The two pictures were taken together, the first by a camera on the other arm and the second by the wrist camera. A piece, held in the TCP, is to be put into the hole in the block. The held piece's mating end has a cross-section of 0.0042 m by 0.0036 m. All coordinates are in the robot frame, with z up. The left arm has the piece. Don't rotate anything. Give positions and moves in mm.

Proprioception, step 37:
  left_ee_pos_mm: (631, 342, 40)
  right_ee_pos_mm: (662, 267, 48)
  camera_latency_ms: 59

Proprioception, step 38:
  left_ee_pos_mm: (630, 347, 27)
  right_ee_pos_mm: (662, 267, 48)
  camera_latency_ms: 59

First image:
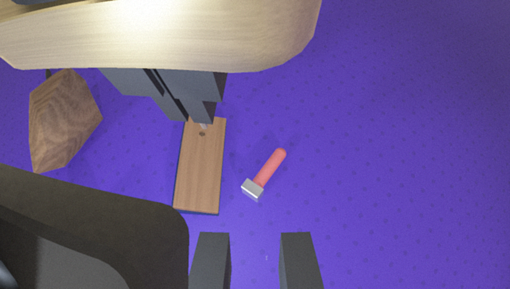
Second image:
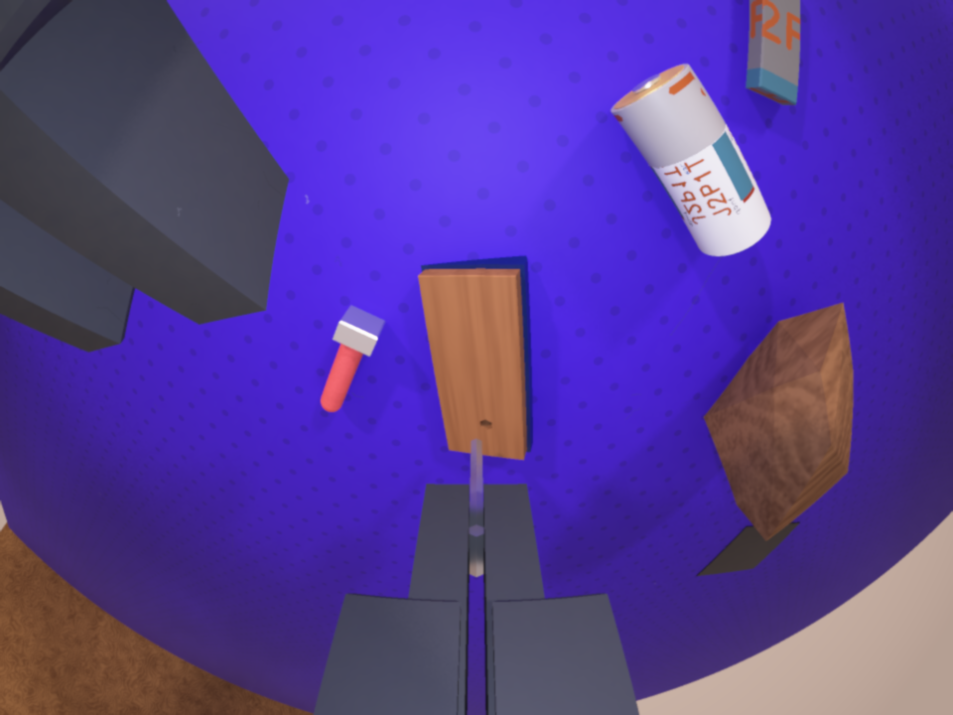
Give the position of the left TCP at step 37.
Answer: (631, 342, 40)
